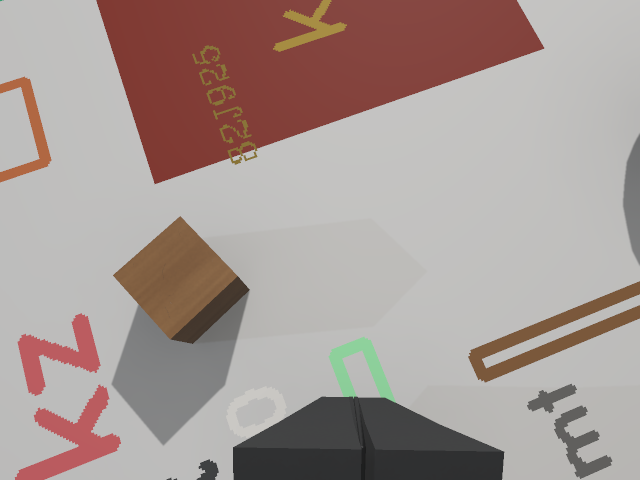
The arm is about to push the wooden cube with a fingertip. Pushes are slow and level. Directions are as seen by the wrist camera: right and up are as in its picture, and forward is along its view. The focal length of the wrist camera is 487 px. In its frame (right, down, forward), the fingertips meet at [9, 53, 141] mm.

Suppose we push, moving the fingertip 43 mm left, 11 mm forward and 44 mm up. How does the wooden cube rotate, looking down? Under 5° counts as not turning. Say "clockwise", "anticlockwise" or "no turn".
anticlockwise
